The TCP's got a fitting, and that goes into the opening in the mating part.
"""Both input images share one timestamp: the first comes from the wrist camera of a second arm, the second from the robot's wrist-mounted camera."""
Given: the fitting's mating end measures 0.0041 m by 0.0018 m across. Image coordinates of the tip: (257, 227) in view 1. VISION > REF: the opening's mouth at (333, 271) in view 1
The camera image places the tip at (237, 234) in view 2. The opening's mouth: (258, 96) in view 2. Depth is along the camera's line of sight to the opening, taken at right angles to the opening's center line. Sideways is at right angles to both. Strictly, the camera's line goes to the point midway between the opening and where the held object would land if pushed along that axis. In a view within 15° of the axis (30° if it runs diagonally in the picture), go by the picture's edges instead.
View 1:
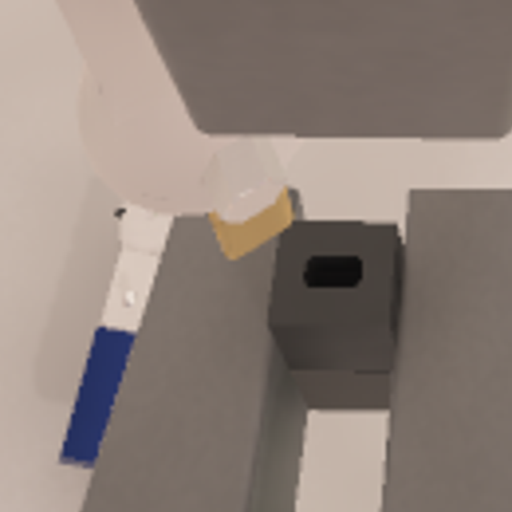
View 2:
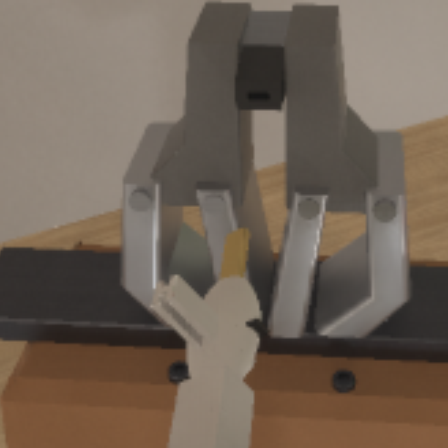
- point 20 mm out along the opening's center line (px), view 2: (244, 172)
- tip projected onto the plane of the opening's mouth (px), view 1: (320, 367)
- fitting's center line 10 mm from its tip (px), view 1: (232, 157)
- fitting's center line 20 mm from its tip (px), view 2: (223, 342)
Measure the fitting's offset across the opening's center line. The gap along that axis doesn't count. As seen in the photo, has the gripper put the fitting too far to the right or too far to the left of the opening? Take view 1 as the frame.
It has put it too far to the left.
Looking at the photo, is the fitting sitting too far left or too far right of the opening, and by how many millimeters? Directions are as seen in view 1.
Too far left, 3.2 mm
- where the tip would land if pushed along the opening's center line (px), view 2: (258, 120)
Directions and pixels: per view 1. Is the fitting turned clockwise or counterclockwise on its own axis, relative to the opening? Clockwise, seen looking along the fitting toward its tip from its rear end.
counterclockwise
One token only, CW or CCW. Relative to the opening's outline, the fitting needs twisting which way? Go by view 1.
CW
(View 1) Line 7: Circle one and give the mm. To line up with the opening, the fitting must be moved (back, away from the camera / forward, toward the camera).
Back, away from the camera, 4.8 mm
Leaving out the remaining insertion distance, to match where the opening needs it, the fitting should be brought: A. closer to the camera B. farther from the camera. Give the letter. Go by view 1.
B
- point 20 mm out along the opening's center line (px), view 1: (295, 167)
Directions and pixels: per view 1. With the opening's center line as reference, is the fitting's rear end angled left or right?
right
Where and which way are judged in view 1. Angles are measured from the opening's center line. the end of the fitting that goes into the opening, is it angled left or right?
left
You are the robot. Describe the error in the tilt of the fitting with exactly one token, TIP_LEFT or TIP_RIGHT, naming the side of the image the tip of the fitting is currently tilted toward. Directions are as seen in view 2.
TIP_LEFT
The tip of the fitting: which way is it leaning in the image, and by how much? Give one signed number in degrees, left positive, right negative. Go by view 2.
2°
